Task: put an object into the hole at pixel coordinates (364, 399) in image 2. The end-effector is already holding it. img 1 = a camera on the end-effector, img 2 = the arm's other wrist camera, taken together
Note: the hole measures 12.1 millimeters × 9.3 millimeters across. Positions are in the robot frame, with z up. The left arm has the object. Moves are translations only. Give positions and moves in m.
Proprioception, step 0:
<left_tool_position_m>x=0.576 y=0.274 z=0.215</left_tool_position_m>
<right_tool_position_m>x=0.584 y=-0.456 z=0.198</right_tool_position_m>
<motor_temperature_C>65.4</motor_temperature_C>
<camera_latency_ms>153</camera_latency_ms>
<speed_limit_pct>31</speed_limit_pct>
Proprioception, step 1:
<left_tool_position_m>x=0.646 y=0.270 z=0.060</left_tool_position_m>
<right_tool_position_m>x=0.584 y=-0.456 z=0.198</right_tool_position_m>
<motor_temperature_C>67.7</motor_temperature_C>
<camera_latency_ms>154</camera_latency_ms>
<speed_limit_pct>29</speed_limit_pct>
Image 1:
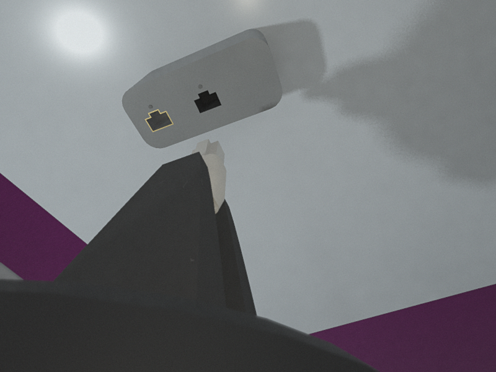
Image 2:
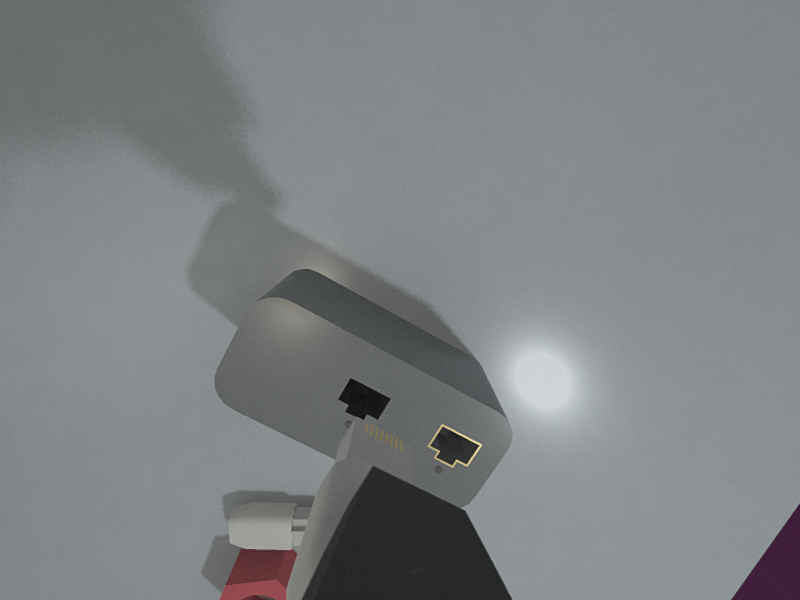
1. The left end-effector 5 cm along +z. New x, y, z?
x=0.646 y=0.270 z=0.110
